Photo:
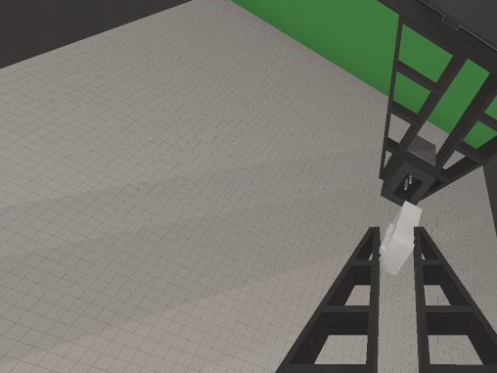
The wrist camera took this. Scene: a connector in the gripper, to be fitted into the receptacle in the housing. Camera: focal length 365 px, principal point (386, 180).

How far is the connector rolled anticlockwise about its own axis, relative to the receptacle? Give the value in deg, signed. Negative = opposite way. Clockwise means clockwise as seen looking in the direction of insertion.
+6
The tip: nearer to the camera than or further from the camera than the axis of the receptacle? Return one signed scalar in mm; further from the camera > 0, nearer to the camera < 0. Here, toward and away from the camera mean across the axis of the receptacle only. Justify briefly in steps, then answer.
Tip at (407, 215), receptacle at (407, 188)
Gap along the axis ≈ 16.8 mm
Pushed straight in, it lands at (409, 184)
Its miss has a component of 3.6 px nearer to the camera
Scale that way ≈ 2.49 px/mm
Offset = 3.6 / 2.49 = 1.4 mm
Answer: -1.4
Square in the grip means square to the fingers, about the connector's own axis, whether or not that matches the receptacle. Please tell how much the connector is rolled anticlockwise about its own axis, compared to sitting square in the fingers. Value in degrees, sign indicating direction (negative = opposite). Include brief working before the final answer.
Across its tip, its midline runs from (399, 210) to (415, 219)
Square in the fingers, that would run from (398, 214) to (416, 216)
So it's rolled about 26° clockwise
Answer: -26
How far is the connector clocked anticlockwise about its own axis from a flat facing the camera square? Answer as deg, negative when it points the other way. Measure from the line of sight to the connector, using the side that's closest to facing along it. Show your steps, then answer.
Across its tip, its midline runs from (399, 210) to (415, 219)
Square to the camera, that would run from (398, 212) to (416, 218)
So it's rolled about 11° clockwise
Answer: -11
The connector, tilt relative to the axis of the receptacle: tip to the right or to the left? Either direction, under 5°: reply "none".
right
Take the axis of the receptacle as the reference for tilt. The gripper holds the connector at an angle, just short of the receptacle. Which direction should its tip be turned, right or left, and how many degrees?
Left, 7 degrees
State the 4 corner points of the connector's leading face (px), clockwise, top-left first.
(405, 200), (422, 208), (408, 229), (392, 221)
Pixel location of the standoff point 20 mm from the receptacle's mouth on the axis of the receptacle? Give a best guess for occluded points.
(404, 225)
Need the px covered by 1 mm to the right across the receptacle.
3.0
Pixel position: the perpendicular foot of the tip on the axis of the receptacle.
(404, 218)
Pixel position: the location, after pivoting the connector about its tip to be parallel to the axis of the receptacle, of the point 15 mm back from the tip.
(404, 249)
